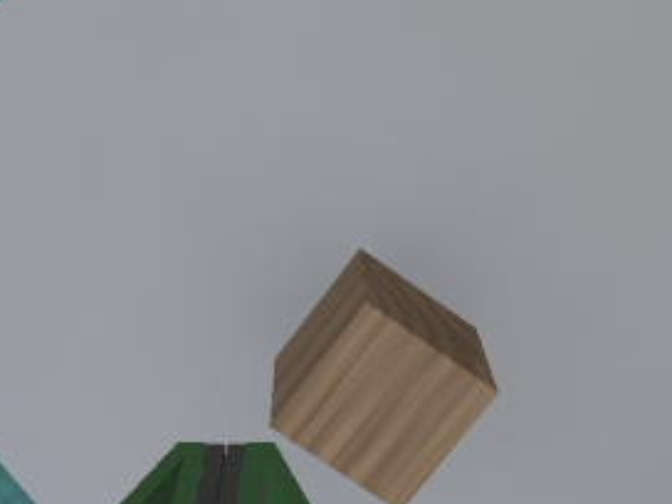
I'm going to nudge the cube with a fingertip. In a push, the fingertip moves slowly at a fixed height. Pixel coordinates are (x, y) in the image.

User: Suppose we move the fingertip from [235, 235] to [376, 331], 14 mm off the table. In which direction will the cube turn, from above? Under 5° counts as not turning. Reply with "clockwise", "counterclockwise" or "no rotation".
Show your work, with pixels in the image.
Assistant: In the image, it goes mostly right.
The center of mass is at [379, 374]. Projected to the push's height, it's at [378, 370].
The push's line passes above the center of mass.
Pushing right, above the center of mass, turns it clockwise.
Answer: clockwise
